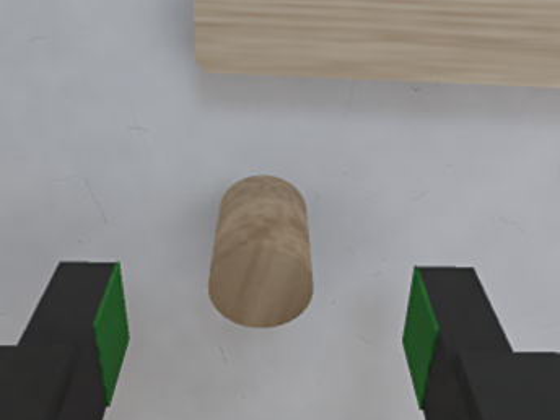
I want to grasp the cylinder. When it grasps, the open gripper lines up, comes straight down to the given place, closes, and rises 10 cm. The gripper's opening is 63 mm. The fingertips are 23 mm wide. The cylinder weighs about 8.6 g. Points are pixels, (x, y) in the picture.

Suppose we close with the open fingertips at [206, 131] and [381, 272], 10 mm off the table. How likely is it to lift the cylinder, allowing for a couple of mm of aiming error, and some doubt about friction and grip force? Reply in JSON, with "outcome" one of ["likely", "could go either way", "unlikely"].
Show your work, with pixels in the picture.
Way in: clear.
The fingers overlap it by 21 mm from their tips.
Width at the pads: 23 mm
Once gripped, the pads press on it about 10° from head-on.
Weight: about 8.6 g
Center of mass: [261, 247], 8 mm horizontally from the middle of where it's gripped
The pads can hold that.
Answer: {"outcome": "likely"}
